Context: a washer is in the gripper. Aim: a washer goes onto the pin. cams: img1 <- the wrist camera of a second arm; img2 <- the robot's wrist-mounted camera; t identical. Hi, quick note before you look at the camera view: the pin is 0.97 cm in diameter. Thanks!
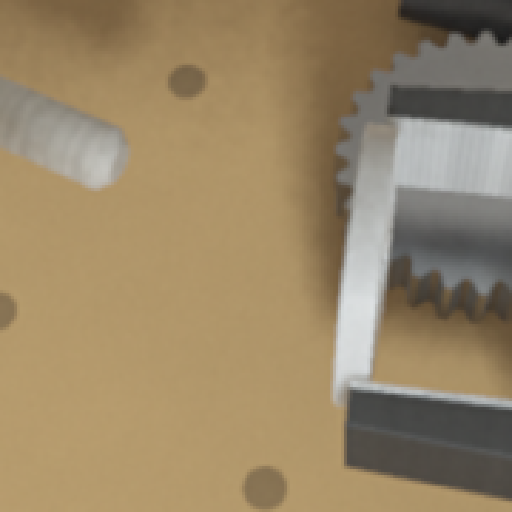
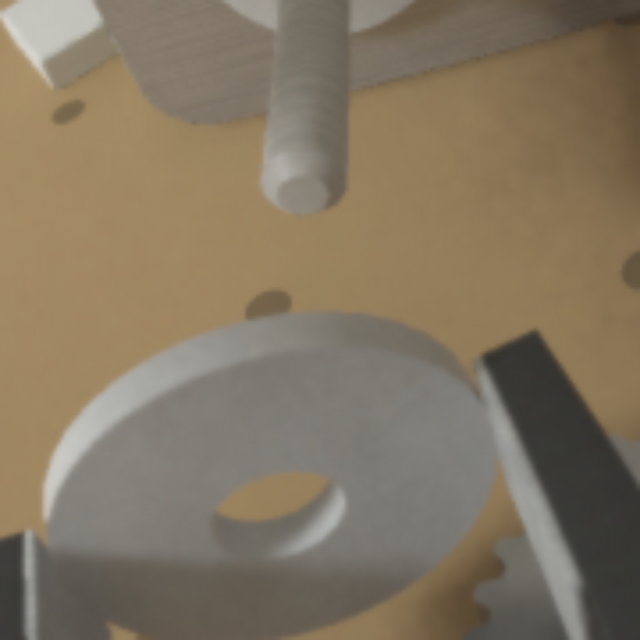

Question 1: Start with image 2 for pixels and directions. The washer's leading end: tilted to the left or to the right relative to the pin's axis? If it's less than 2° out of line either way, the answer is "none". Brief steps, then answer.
Leading end at (268, 478)
10 mm back along its center line: (289, 567)
If it were straight, that would be at (253, 576)
The difference has a component of 33.6 px to the right
At about 12.07 px/mm, that's 33.6 / 12.07 = 2.8 mm
Its back end leans asin(2.8 / 10) = 16° that way, so its leading end points to the left
Answer: Left

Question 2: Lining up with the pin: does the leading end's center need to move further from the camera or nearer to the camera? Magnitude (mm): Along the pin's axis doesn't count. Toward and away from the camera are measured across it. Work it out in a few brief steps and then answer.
Image 2: leading end at (268, 478), pin at (302, 195)
Image 1: leading end at (351, 264), pin at (119, 163)
Let g be the gap along the axis, d the offset away from image 2's camera, and s the offset to the right in image 2
s ≈ -0.4 mm
In image 2 it looks 25.0 mm out along the axis: 0.68 g + 0.73 d = 25.0
In image 1 it looks 34.8 mm out along the axis: 0.94 g + 0.23 d + 0.23 s = 34.8
Solving: g = 37.2 mm, d = -0.4 mm
Answer: 0.4 mm further

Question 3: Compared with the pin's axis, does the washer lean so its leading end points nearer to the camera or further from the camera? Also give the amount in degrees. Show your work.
If it were straight, the washer would be seen about 57° from end-on
It's seen about 50° from end-on
Its back end leans 57 - 50 = 7° nearer to the camera, so its leading end points further from the camera
Answer: 7° further

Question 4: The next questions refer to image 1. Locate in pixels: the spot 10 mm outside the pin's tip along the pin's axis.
(180, 190)

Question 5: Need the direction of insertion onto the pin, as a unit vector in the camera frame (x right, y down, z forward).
[-0.90, -0.40, 0.20]

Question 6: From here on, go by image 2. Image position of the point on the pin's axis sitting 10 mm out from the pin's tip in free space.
(297, 261)

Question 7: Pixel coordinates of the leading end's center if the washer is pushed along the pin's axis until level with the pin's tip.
(299, 191)

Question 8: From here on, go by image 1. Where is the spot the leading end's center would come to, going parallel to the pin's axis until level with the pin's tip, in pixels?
(118, 162)
